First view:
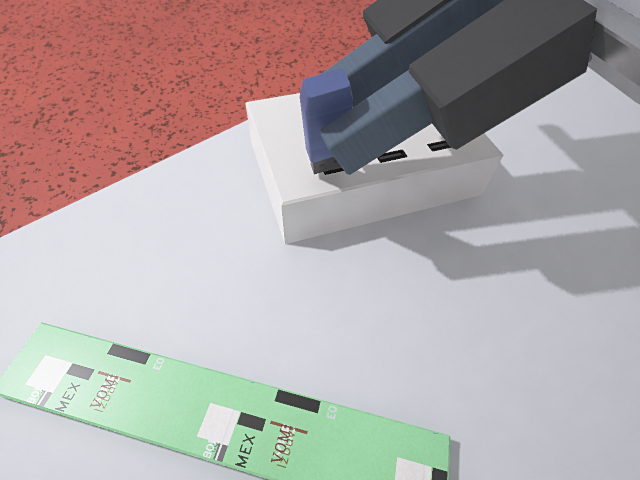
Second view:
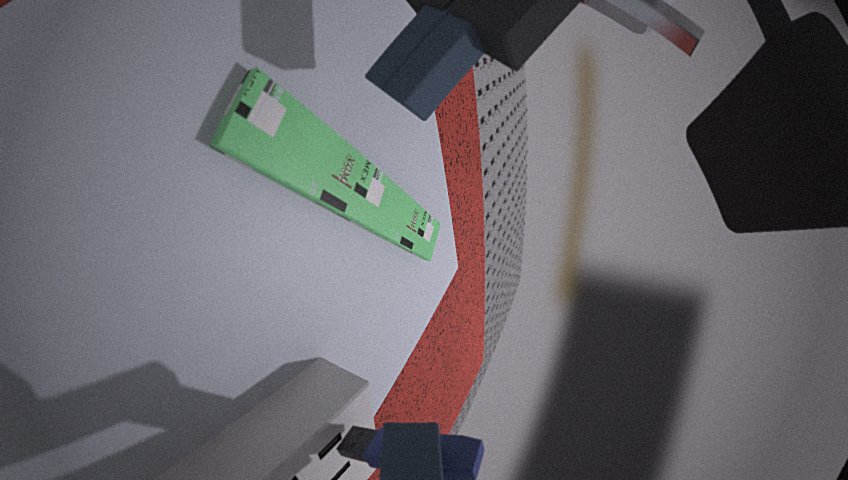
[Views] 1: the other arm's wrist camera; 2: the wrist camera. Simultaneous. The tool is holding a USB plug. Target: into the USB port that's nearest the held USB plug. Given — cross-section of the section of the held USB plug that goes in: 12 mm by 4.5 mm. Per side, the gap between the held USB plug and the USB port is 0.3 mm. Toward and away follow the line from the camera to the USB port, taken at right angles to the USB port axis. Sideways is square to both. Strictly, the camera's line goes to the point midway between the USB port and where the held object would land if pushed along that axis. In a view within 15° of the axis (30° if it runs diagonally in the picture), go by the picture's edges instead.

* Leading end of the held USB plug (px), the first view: (327, 165)
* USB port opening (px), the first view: (337, 167)
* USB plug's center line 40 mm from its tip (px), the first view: (326, 99)
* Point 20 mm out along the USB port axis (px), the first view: (341, 125)
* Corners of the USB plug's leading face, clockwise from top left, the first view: (310, 164), (340, 155), (343, 165), (314, 174)
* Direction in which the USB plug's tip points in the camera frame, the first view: [0.02, 0.27, 0.96]
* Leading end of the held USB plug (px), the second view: (346, 440)
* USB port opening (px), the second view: (330, 446)
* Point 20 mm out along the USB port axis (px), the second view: (377, 474)
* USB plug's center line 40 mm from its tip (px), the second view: (456, 458)
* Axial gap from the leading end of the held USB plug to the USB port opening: 3.7 mm
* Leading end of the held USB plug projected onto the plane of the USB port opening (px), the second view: (338, 435)
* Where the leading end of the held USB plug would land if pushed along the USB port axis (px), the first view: (326, 172)
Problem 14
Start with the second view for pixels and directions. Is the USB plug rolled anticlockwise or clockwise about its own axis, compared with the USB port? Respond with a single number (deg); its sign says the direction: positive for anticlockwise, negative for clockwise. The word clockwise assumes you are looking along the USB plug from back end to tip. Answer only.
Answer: 0
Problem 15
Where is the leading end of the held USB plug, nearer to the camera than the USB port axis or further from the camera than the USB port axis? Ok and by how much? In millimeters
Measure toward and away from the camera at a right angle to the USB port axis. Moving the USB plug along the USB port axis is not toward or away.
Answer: Further, 0.6 mm
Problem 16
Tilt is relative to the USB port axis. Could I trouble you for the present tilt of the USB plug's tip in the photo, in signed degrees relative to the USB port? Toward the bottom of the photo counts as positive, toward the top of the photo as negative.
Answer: +14°
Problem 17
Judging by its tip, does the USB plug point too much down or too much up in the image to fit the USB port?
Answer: down
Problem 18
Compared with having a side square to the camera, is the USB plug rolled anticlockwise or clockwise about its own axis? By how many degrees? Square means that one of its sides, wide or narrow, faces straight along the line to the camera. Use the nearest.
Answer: Clockwise, 32°
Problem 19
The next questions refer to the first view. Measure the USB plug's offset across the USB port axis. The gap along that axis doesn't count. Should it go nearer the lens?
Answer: No
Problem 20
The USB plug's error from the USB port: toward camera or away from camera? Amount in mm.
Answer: Toward camera, 3.0 mm.
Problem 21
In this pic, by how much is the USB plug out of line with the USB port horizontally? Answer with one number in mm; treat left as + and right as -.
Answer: +4.1 mm
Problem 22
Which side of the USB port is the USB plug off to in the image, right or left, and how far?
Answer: Left, 4.1 mm
